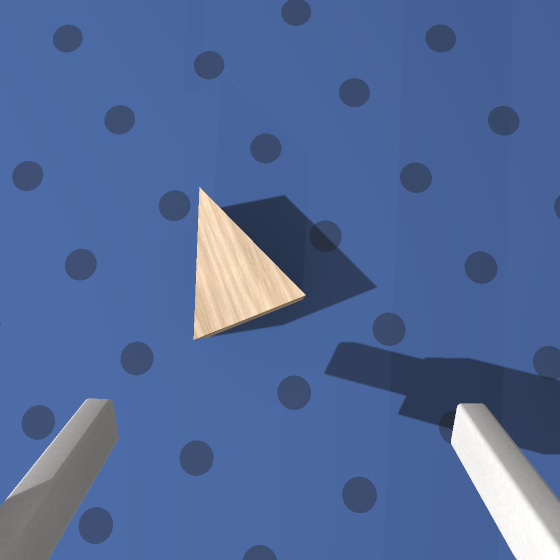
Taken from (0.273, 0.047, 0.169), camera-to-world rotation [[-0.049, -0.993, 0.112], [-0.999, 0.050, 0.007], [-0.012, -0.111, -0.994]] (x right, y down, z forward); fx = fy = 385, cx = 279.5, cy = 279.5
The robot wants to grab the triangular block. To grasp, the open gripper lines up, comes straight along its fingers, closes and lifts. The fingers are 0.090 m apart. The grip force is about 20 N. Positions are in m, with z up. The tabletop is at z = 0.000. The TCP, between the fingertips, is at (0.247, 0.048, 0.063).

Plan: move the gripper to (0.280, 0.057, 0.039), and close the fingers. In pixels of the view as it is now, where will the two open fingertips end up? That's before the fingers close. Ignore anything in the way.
(120, 302) and (386, 304)

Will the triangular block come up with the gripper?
No

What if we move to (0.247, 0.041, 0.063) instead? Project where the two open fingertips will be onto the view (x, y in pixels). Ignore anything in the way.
(142, 418) and (480, 422)

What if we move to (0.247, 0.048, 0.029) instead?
(157, 396) and (412, 399)
